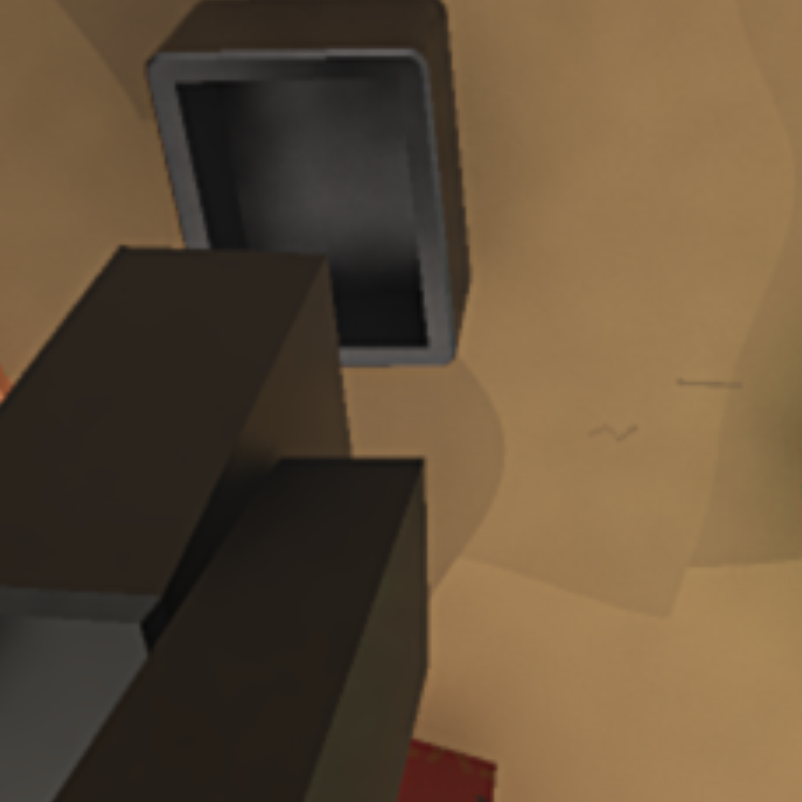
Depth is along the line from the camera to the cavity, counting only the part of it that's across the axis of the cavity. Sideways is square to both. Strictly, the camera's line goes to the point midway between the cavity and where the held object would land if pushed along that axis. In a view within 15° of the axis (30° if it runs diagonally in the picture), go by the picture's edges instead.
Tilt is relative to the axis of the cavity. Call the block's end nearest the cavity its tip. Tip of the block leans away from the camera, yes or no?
No
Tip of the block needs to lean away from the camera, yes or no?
Yes
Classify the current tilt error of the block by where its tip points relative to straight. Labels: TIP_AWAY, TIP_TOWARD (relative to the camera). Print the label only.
TIP_TOWARD
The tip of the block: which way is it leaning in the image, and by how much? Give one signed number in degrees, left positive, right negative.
-3°
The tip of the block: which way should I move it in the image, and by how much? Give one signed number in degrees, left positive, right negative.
3°
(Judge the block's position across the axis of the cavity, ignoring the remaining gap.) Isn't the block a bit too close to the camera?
No
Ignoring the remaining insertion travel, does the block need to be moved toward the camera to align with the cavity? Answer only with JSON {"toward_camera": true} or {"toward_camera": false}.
{"toward_camera": true}
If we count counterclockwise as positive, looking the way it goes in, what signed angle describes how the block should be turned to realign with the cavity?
2°
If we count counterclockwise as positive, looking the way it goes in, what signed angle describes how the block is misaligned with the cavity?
-2°
